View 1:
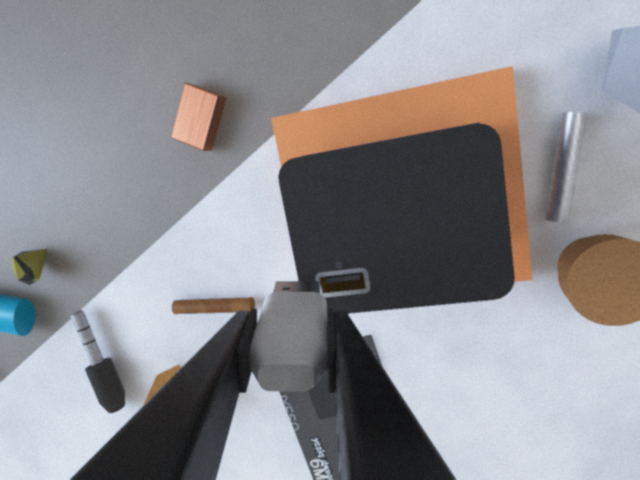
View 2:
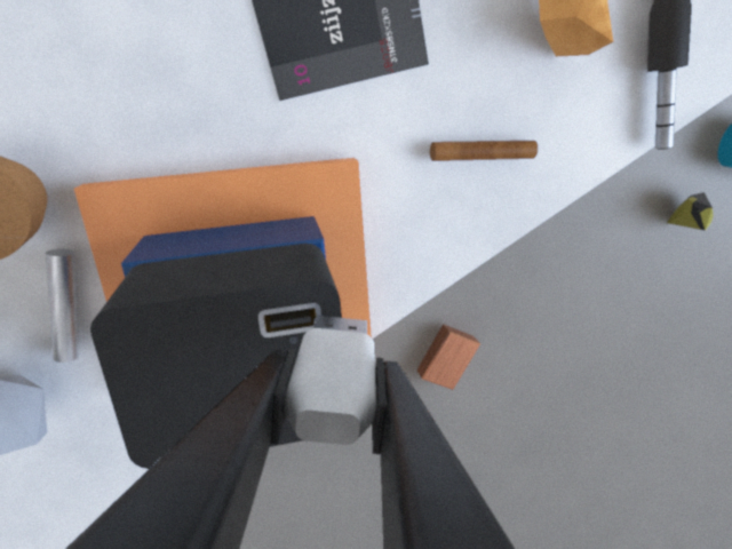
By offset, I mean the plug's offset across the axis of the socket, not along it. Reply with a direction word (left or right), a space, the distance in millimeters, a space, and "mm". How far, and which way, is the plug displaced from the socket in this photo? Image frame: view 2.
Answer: right 11.2 mm

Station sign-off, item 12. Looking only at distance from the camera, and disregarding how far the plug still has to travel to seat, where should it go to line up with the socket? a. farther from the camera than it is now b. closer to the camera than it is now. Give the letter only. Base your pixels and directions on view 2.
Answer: b

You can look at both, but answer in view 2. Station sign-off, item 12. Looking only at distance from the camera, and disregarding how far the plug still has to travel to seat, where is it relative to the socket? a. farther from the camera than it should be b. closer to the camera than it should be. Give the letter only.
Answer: a

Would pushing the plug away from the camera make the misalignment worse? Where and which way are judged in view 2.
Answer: Yes

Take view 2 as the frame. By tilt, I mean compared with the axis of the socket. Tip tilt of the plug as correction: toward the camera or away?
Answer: As correction, the tip should be tilted 6° toward the camera.

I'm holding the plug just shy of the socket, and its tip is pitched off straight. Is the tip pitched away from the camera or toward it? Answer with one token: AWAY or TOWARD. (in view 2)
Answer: AWAY

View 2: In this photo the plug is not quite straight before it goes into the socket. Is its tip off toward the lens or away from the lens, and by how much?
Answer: Away from the lens, 6°

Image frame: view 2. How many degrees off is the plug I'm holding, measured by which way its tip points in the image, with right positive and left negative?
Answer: 10°

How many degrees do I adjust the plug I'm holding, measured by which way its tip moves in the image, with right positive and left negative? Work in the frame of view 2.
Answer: -10°

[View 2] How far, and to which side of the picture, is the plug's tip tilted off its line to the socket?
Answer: 10° to the right

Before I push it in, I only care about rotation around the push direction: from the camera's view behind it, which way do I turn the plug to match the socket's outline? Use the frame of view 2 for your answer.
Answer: Counterclockwise

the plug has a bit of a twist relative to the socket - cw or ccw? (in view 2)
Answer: cw

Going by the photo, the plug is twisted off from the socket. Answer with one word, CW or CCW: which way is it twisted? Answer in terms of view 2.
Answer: CW
